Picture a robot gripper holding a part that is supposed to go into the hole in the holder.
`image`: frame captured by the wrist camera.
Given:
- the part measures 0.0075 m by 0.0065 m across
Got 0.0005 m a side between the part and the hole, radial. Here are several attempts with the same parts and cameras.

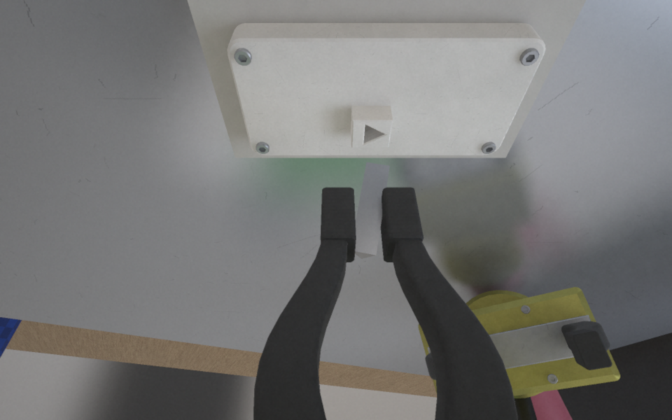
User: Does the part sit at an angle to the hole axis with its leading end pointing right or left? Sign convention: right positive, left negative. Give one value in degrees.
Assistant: 13
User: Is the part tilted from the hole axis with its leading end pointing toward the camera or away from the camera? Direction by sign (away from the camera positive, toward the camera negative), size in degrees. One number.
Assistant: -13
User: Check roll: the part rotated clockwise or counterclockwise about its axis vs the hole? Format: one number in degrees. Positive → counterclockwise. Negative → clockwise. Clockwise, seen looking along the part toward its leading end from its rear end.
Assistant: 29
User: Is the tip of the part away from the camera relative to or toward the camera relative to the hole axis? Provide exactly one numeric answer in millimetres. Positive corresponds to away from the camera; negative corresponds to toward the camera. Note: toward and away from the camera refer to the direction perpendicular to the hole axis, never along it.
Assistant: -5.3

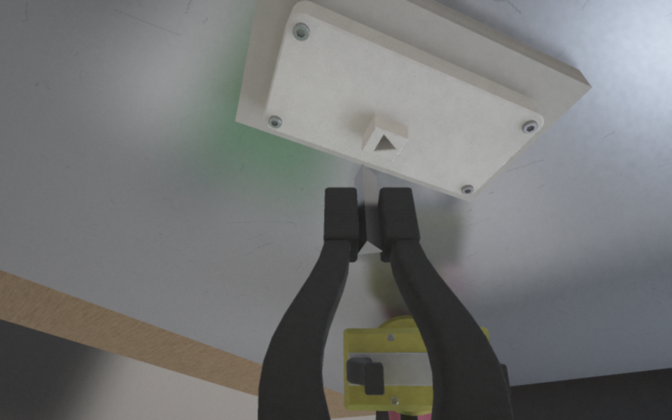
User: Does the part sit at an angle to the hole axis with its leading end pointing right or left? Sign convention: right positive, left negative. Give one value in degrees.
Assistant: -5
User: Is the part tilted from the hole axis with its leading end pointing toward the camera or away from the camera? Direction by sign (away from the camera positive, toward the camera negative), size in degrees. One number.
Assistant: -2
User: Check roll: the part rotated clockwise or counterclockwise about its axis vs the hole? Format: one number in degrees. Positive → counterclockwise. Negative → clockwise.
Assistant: 2
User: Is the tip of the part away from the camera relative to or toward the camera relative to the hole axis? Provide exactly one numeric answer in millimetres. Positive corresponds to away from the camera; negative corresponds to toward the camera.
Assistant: -11.3

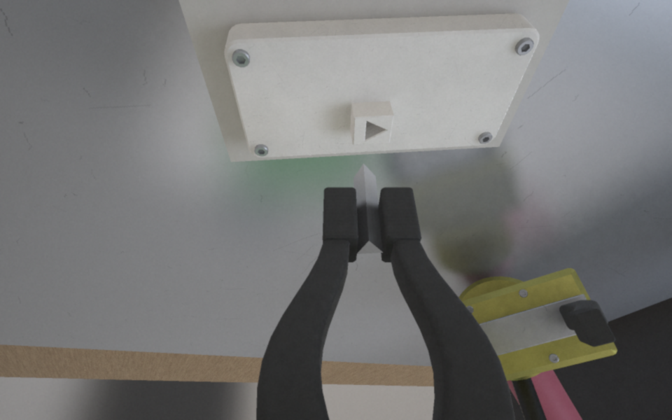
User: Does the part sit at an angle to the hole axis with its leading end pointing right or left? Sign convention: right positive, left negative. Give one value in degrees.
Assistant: 5
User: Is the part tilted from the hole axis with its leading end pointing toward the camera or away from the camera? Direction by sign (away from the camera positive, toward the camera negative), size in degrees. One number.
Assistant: 1
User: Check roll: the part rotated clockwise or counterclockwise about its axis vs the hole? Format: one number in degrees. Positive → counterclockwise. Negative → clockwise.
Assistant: -24
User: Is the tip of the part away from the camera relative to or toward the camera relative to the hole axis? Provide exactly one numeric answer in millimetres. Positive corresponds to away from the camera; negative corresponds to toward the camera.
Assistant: -2.8

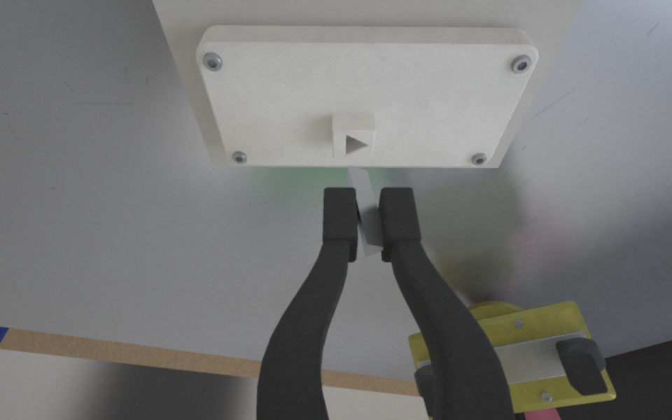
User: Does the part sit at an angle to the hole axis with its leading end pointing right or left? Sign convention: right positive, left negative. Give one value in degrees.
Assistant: -9
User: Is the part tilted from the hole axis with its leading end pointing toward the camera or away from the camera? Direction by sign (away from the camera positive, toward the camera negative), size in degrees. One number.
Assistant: -3
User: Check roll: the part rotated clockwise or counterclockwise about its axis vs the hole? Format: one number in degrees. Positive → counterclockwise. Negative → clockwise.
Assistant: 0
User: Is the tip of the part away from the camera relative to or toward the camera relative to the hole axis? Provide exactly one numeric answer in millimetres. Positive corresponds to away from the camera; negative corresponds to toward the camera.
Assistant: 0.4

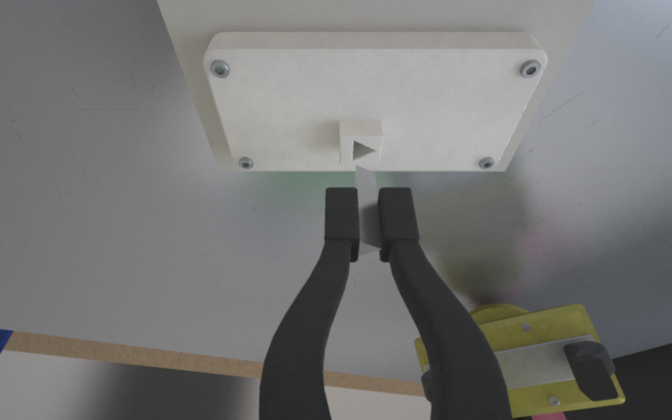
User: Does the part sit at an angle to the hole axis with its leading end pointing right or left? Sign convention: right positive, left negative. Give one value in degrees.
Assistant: 0
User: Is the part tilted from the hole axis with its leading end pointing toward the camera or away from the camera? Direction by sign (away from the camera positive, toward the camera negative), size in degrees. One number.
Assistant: 0
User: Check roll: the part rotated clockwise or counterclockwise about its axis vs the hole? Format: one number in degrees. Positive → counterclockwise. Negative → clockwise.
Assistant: 0
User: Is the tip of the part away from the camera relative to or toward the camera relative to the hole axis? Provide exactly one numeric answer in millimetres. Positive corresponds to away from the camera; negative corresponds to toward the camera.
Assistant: 0.0
